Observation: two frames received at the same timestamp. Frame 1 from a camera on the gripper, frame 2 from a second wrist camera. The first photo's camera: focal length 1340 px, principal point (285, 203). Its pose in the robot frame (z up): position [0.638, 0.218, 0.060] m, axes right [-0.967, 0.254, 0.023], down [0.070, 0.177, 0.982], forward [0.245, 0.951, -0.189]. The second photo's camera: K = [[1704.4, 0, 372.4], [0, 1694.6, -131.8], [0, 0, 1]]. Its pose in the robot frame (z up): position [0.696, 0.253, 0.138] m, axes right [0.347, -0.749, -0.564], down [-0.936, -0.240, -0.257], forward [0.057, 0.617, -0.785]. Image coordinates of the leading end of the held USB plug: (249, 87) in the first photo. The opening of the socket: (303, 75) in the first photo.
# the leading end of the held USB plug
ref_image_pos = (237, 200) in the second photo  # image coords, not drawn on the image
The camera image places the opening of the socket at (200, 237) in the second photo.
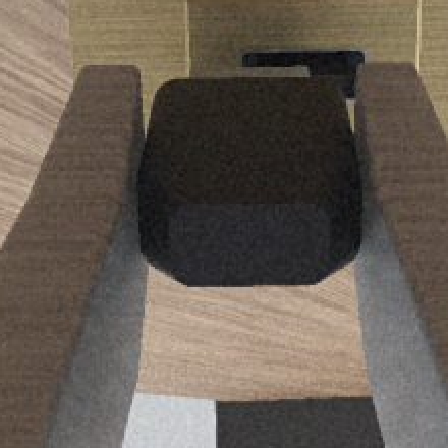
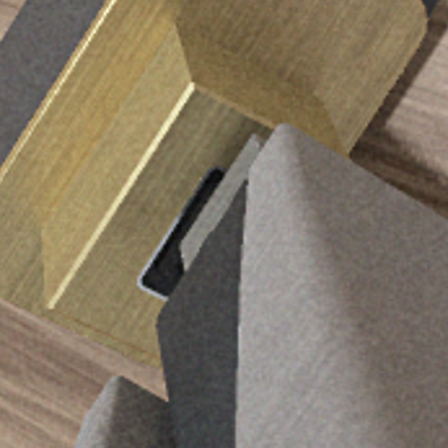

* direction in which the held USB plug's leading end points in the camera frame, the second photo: [-0.21, -0.26, 0.94]
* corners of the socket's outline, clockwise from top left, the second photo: (213, 166), (263, 191), (187, 307), (137, 283)
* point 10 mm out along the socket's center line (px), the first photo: (307, 106)
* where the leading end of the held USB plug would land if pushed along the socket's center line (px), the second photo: (232, 184)
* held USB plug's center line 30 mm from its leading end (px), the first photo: (250, 202)
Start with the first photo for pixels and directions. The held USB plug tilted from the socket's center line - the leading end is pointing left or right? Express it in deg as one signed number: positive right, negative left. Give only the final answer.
0
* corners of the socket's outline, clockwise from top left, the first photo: (241, 52), (364, 50), (364, 98), (243, 100)
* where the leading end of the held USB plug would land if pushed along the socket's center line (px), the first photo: (249, 78)
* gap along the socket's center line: 3.1 mm
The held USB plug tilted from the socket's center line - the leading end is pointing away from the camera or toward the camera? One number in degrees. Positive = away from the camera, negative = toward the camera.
0
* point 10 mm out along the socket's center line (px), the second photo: (214, 294)
